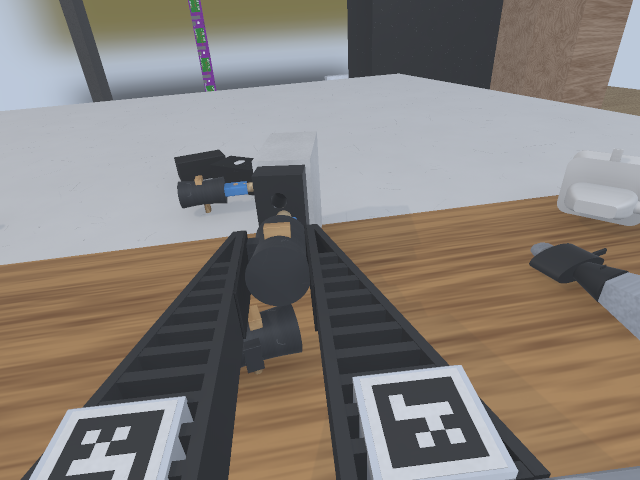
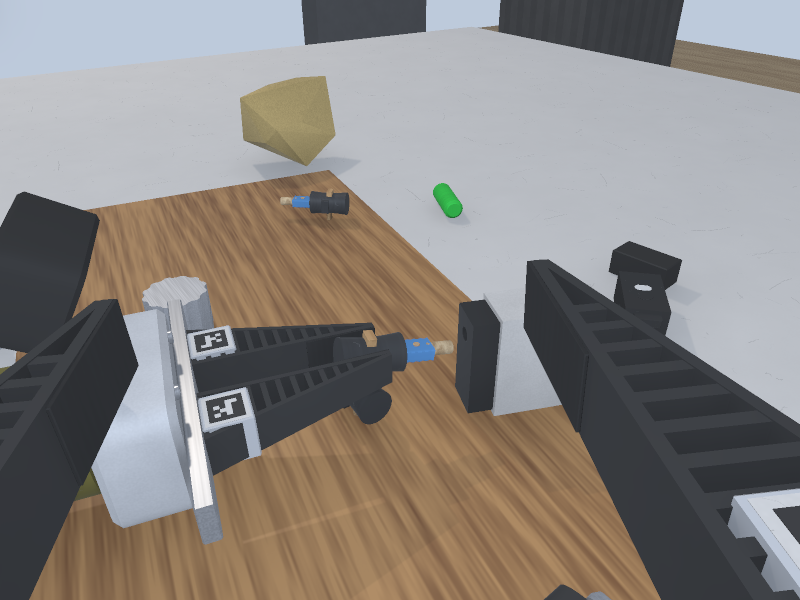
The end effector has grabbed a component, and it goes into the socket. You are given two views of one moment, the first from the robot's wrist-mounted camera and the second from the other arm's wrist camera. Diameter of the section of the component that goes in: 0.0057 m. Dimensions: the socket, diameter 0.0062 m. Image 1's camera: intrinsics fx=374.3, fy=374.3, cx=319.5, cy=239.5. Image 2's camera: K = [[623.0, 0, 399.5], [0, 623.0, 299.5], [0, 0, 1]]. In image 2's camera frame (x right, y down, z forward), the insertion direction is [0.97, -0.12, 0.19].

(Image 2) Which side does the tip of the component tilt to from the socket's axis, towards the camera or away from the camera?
away
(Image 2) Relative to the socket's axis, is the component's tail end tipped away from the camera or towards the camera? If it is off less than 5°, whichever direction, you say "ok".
towards
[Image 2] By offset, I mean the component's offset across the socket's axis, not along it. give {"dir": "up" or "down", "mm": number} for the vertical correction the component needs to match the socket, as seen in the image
{"dir": "up", "mm": 5}
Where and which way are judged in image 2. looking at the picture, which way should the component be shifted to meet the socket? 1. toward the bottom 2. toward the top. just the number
2
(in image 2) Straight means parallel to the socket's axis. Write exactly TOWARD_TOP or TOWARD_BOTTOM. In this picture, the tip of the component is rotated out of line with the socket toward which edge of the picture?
TOWARD_BOTTOM
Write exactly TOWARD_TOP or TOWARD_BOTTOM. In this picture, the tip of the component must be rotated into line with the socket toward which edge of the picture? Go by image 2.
TOWARD_TOP
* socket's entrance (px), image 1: [278, 200]
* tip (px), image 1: [283, 217]
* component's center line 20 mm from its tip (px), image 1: [282, 236]
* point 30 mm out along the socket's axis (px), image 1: [264, 239]
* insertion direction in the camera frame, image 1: [0.05, -0.49, 0.87]
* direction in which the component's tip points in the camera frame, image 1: [-0.06, -0.36, 0.93]
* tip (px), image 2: [450, 346]
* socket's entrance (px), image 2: [464, 333]
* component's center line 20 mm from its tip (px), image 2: [406, 351]
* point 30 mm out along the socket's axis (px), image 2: [395, 343]
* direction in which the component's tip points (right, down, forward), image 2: [0.93, -0.06, 0.36]
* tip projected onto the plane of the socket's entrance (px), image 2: [466, 344]
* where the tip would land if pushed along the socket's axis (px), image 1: [286, 209]
